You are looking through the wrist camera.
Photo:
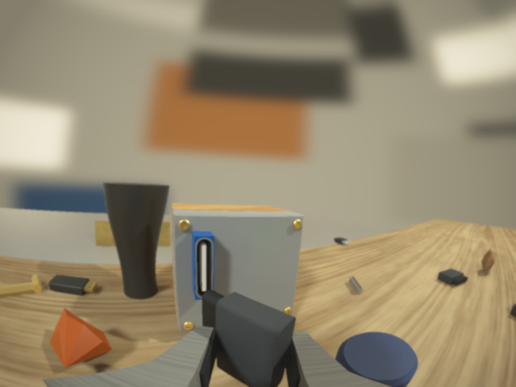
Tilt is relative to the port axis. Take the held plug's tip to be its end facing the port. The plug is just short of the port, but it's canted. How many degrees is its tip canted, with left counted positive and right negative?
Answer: +30°

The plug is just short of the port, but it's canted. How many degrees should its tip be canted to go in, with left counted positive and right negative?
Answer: -30°

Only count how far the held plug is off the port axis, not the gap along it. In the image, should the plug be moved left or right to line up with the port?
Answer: Right

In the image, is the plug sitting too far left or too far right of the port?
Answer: Left

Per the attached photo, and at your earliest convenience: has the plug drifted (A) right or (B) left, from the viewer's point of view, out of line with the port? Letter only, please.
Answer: B

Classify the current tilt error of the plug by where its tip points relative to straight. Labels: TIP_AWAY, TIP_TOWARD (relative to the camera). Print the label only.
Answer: TIP_TOWARD

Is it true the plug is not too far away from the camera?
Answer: No
